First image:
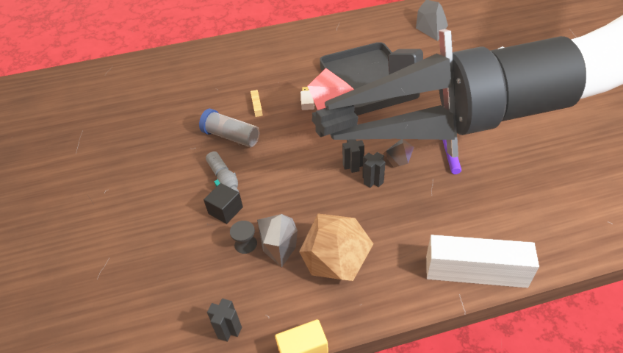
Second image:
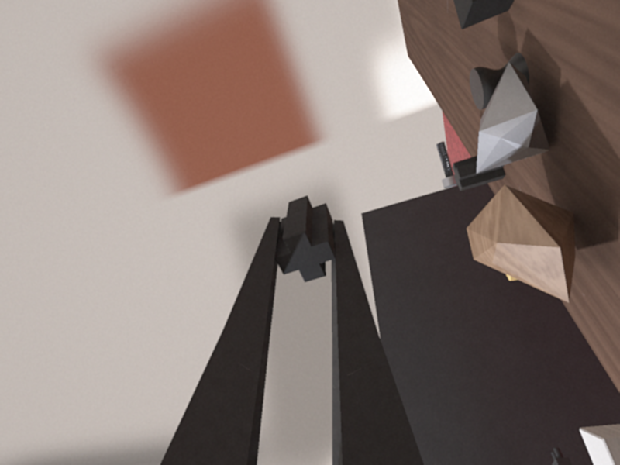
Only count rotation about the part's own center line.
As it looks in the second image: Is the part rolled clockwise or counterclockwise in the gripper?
Counterclockwise
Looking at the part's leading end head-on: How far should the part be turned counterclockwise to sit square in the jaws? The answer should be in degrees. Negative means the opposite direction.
+24
